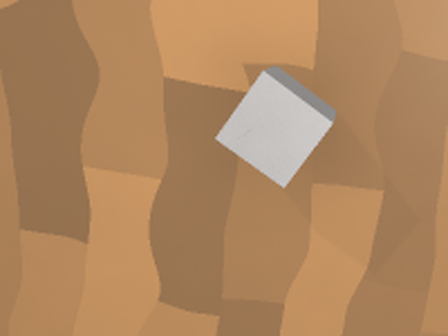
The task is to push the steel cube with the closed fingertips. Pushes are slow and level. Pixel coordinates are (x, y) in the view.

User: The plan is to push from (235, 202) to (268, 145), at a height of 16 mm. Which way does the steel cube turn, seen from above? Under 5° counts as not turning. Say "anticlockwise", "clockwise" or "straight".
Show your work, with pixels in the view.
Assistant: In the view, it goes mostly up.
The center of mass is at (280, 124).
The push's line passes through the center of mass.
Pushing up, through the center of mass, slides it with almost no turn.
Answer: straight
